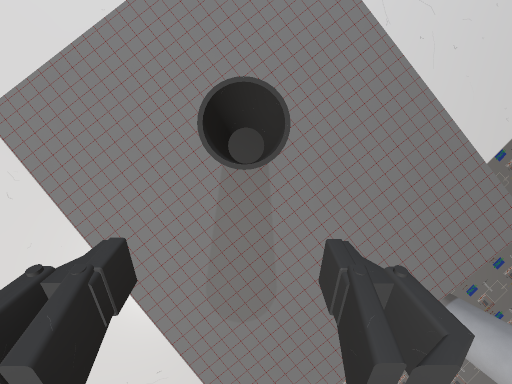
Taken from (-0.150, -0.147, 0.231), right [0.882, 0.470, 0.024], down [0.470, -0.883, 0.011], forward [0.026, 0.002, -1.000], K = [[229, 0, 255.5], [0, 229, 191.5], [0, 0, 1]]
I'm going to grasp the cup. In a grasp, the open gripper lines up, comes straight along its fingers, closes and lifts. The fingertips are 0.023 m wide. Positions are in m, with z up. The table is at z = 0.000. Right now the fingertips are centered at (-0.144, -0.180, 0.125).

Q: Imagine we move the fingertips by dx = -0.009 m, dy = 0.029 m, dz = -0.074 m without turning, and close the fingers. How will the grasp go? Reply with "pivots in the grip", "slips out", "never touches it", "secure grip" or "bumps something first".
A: never touches it

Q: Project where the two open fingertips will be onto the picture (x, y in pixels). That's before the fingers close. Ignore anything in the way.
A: (188, 192) and (299, 194)

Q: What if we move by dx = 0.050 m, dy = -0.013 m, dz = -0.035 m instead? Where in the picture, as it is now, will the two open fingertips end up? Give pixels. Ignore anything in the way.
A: (225, 298) and (365, 298)

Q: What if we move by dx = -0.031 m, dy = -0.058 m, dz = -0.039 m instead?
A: (76, 300) and (216, 300)
